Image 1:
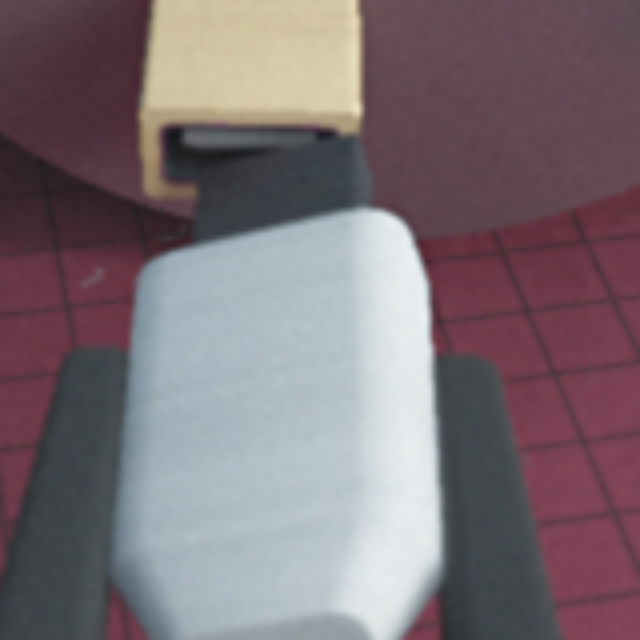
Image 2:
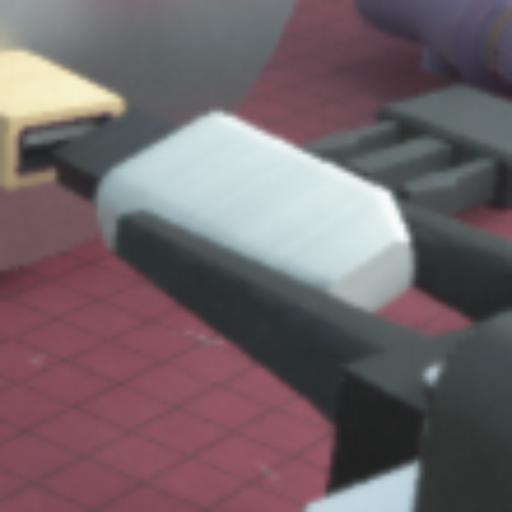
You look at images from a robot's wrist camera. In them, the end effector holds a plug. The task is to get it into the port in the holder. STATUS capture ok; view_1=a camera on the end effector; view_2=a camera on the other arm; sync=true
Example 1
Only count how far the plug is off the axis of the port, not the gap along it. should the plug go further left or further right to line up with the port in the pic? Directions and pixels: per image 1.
further left
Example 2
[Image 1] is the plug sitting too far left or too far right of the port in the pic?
too far right
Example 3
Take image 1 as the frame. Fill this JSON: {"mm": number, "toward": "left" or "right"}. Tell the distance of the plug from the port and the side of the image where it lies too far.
{"mm": 2.5, "toward": "right"}
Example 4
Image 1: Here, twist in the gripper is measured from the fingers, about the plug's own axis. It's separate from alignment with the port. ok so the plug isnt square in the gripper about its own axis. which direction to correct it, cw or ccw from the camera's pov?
cw
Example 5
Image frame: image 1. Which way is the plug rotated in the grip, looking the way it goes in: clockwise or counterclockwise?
counterclockwise
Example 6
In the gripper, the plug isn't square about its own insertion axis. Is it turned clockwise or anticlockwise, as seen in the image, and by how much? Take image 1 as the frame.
anticlockwise, 19°
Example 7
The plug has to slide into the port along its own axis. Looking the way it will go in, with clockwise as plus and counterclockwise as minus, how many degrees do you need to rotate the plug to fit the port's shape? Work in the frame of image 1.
+19°
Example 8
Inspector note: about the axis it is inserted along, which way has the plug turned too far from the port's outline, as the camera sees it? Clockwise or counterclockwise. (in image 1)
counterclockwise
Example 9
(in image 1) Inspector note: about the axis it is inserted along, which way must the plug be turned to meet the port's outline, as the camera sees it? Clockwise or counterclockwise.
clockwise
